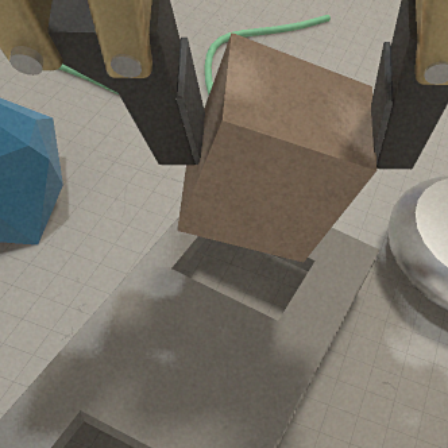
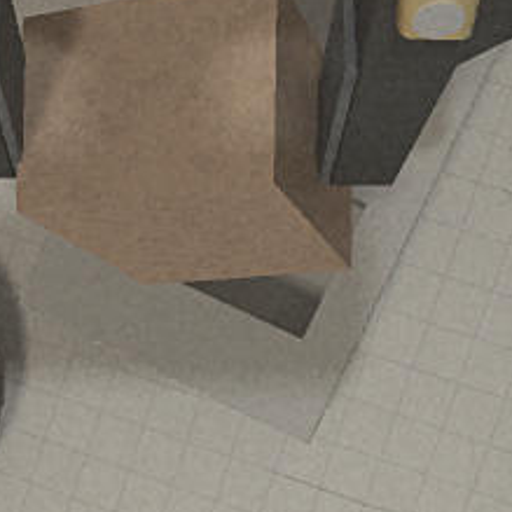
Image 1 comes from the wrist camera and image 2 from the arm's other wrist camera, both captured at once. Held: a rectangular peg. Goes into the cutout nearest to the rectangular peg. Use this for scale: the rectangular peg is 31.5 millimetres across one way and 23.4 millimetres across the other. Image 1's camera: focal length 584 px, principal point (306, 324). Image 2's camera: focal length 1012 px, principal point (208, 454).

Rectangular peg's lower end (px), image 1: (245, 207)
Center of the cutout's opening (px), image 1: (245, 264)
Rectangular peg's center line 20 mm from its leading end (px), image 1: (274, 155)
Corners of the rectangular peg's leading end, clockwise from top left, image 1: (187, 152), (304, 188), (303, 262), (177, 230)
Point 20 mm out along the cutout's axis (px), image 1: (253, 214)
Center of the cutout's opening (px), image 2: (246, 232)
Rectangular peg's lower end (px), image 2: (245, 198)
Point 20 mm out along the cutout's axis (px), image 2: (233, 209)
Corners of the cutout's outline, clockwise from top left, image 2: (191, 124), (367, 204), (302, 339), (130, 258)
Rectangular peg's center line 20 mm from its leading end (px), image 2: (194, 148)
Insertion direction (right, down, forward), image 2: [0.13, -0.05, 0.99]
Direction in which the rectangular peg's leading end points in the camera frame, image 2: [0.36, 0.08, 0.93]
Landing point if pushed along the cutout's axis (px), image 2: (258, 225)
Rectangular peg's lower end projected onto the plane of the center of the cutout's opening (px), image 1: (238, 266)
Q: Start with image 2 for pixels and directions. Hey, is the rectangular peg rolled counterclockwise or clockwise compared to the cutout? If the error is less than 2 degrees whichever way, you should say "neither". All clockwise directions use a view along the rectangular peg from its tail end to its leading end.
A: Counterclockwise
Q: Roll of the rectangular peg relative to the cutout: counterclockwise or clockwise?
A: Counterclockwise
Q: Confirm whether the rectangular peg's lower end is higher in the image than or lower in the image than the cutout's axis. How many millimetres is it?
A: 1 mm higher
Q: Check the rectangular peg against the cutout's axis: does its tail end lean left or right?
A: Left
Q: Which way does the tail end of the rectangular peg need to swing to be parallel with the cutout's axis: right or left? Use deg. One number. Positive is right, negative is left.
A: 13
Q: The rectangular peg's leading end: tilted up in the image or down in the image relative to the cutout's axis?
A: Down
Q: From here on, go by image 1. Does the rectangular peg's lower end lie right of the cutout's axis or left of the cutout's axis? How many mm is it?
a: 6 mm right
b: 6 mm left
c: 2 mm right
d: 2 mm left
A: d
